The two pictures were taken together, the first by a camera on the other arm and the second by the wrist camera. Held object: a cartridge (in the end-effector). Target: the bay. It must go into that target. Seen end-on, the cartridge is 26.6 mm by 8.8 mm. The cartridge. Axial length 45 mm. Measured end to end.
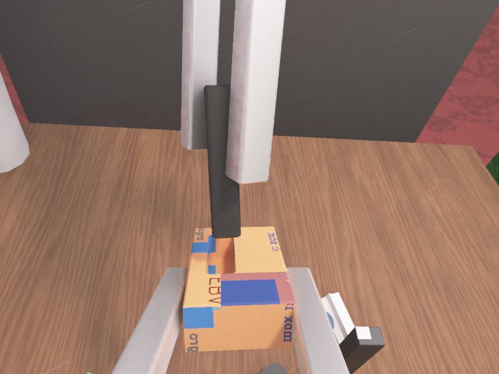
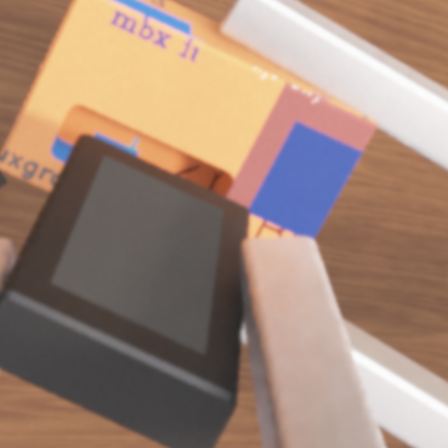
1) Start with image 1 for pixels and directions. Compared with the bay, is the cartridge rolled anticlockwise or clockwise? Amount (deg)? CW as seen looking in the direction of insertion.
1° anticlockwise

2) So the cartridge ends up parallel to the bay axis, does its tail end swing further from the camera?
no

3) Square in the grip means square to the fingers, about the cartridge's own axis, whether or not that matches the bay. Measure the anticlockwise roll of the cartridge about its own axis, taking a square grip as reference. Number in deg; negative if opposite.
-24

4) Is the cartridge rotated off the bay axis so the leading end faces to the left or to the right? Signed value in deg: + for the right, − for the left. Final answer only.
2

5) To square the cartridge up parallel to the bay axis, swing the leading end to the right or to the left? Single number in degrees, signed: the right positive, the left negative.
-2

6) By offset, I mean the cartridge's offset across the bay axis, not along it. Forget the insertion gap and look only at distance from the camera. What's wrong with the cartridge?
Too close to the camera.

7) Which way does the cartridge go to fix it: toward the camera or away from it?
Away from the camera, 1.8 mm.
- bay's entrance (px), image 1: [220, 252]
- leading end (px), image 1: [225, 223]
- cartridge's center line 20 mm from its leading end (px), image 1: [222, 164]
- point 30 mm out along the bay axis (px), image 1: [219, 170]
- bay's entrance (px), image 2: [142, 165]
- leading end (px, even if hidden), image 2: [155, 194]
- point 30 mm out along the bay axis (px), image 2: [131, 261]
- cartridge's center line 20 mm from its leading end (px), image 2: [136, 262]
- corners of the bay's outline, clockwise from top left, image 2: [73, 100], [237, 175], [209, 228], [46, 155]
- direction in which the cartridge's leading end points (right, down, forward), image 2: [0.11, -0.23, 0.97]
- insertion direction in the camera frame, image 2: [0.03, -0.23, 0.97]
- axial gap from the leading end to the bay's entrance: 12.0 mm
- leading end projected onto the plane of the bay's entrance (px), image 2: [157, 160]
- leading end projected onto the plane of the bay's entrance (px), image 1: [225, 254]

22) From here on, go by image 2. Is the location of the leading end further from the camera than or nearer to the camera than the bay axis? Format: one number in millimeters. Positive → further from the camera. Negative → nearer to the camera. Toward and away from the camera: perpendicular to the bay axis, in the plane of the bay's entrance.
-1.0

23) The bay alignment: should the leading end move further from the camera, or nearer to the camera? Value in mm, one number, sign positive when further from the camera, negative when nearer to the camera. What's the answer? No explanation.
1.0

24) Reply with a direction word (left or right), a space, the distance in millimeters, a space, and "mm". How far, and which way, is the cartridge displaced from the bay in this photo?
right 2.2 mm

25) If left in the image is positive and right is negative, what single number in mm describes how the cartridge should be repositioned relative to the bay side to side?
+2.2 mm
